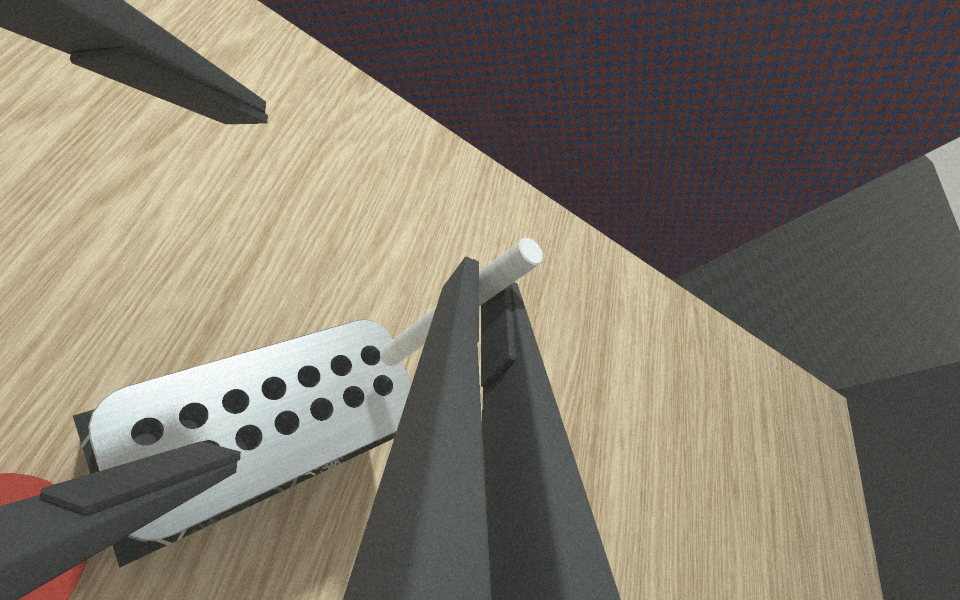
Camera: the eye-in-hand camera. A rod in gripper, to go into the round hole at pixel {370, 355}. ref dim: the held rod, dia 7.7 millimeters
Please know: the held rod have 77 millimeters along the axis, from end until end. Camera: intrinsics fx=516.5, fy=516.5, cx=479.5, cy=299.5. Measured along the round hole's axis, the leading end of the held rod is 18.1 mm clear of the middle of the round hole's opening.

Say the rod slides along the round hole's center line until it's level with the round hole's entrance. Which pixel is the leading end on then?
[370, 369]

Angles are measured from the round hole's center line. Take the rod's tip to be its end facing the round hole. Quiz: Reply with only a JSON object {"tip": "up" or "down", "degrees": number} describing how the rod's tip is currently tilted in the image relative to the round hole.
{"tip": "down", "degrees": 3}

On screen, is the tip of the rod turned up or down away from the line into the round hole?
down

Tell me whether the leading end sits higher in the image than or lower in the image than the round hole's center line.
lower

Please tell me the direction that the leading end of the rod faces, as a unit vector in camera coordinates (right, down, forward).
[-0.58, 0.41, 0.70]

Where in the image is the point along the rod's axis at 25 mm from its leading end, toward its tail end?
[425, 329]

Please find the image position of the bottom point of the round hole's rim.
[369, 365]

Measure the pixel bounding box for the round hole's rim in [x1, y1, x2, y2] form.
[360, 345, 380, 365]

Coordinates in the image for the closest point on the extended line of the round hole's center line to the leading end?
[389, 340]

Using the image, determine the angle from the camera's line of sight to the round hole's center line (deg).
27

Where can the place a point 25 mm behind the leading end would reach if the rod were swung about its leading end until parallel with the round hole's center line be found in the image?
[420, 332]

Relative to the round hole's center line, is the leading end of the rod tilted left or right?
left

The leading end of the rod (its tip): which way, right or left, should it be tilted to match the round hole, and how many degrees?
Right, 4°

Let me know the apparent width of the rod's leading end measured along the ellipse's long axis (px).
19

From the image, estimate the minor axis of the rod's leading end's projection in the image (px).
16

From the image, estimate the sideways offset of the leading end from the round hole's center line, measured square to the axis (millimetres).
5.7

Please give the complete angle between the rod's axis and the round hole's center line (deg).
5
